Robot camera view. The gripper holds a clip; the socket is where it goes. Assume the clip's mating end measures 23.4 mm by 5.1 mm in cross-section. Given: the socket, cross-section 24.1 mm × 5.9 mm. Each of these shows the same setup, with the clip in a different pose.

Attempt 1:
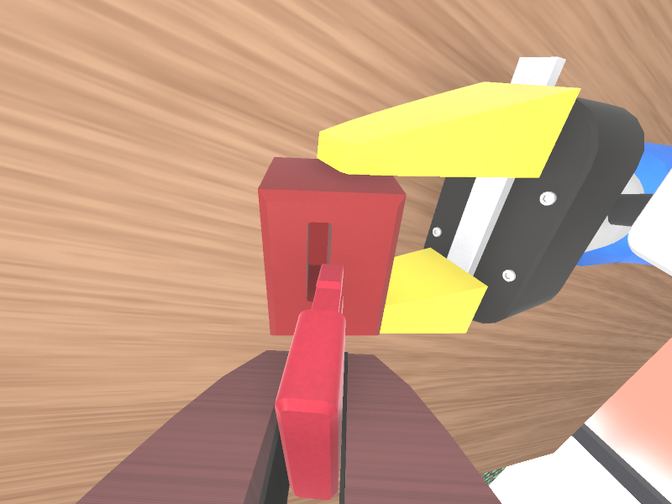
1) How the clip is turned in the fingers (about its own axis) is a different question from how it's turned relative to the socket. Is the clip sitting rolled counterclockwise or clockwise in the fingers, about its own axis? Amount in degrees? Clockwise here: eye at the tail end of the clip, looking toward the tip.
0°
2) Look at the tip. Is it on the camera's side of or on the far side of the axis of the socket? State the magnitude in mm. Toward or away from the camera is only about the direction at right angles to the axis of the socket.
Far side, 6.5 mm
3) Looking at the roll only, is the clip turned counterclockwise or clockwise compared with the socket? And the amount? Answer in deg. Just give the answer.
Counterclockwise, 3°
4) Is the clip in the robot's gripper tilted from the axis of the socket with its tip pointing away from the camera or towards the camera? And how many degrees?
Away, 1°
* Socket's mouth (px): [318, 265]
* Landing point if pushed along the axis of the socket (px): [331, 285]
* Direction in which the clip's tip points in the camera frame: [0.09, -0.52, 0.85]

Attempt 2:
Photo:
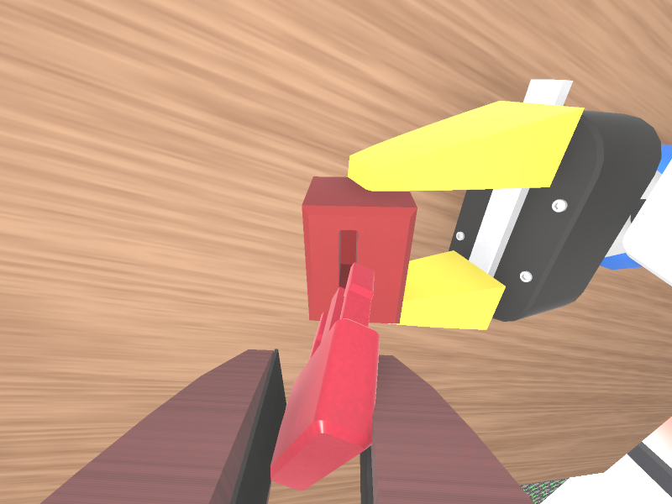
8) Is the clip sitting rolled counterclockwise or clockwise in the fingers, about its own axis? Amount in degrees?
Clockwise, 23°
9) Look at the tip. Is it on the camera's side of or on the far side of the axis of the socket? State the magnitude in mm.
Camera's side, 5.7 mm
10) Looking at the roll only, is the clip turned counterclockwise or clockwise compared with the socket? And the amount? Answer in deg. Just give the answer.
Clockwise, 23°
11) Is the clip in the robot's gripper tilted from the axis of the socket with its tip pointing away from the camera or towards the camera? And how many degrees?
Towards, 5°
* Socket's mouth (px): [347, 263]
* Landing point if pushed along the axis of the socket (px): [347, 248]
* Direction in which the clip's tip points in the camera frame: [0.17, -0.59, 0.79]

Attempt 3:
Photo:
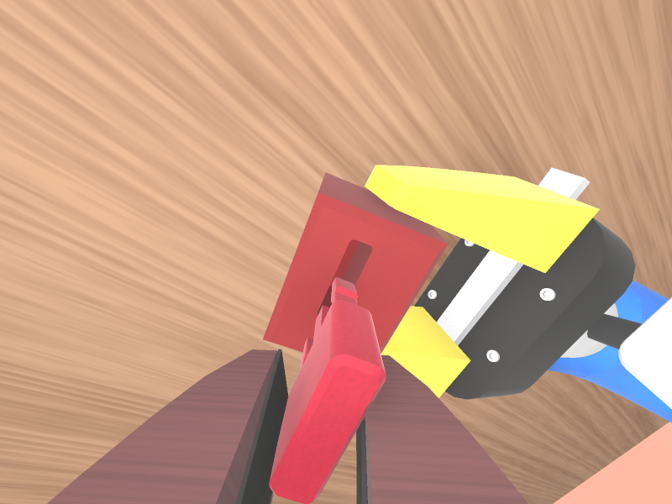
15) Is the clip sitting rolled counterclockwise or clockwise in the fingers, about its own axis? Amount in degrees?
Clockwise, 23°
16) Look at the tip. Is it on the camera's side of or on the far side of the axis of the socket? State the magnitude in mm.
Far side, 8.4 mm
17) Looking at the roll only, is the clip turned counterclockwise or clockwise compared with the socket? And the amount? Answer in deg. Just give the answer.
Clockwise, 1°
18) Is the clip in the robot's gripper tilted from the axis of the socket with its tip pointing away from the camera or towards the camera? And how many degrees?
Away, 7°
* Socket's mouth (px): [343, 283]
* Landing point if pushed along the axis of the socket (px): [328, 310]
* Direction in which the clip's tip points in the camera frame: [0.00, -0.29, 0.96]

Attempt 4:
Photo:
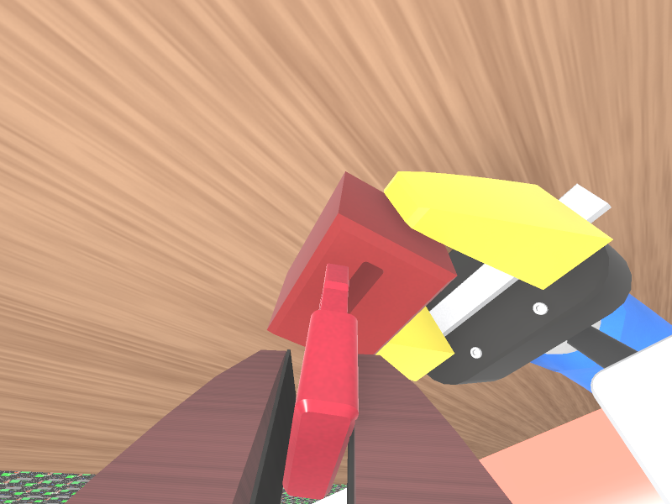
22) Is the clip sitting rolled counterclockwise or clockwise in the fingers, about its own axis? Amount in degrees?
Clockwise, 9°
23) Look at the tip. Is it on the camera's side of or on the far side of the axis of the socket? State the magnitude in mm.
Camera's side, 1.8 mm
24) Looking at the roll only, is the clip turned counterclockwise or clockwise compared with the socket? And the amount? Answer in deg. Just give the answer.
Counterclockwise, 19°
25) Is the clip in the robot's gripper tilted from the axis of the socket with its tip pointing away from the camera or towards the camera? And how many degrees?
Away, 3°
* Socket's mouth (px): [350, 297]
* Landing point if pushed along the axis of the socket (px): [332, 289]
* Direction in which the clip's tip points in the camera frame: [0.05, -0.52, 0.85]
